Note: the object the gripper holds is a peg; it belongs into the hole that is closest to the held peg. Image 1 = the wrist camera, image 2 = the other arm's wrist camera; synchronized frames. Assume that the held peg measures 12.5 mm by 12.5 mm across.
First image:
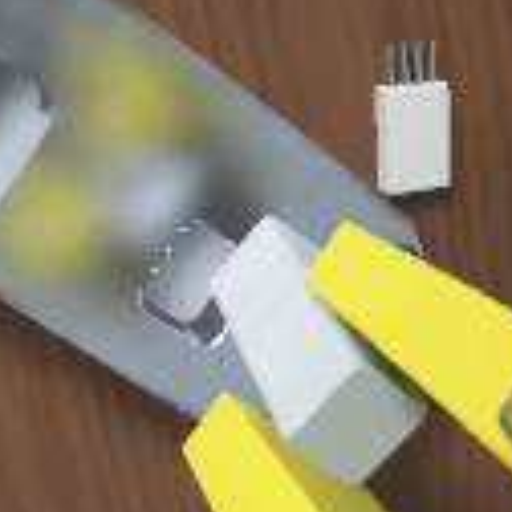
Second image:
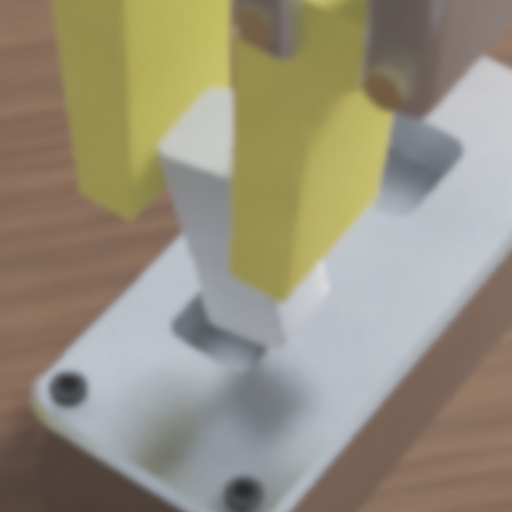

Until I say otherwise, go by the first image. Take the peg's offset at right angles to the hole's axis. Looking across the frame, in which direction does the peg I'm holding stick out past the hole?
To the right.
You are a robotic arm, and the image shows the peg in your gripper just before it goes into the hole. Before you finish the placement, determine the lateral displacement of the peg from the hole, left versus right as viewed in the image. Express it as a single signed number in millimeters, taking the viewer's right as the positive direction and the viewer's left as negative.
+5.1 mm
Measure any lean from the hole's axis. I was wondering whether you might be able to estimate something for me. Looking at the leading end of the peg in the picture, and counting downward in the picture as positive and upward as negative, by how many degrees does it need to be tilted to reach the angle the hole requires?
+12°
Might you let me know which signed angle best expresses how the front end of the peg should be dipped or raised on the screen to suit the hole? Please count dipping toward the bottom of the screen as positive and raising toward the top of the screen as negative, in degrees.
+12°
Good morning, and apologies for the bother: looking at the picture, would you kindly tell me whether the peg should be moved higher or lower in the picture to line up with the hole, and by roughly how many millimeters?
Lower, by 5.3 mm
